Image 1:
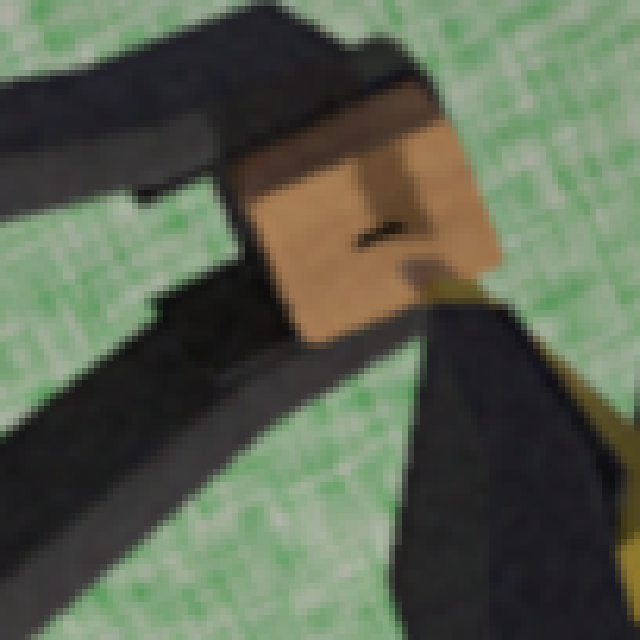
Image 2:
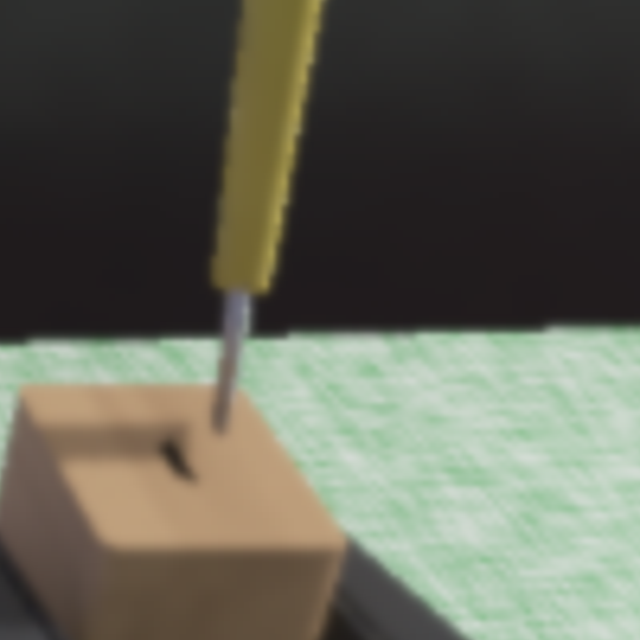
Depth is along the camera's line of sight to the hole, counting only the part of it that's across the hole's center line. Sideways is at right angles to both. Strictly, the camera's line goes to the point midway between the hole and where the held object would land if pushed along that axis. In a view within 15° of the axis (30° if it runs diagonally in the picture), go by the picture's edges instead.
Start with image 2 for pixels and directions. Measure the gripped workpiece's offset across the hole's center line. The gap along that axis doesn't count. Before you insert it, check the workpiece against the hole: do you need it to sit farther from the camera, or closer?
Closer
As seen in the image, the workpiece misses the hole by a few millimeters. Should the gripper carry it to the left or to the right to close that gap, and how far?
To the left, 2 mm
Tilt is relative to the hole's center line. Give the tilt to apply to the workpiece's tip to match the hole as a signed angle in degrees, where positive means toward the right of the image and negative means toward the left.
-5.5°
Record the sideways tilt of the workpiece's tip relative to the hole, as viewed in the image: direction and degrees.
Right, 5.5°
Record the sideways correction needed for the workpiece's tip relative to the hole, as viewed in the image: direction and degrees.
Left, 5.5°
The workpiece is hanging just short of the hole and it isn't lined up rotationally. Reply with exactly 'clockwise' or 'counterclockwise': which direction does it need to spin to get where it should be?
counterclockwise
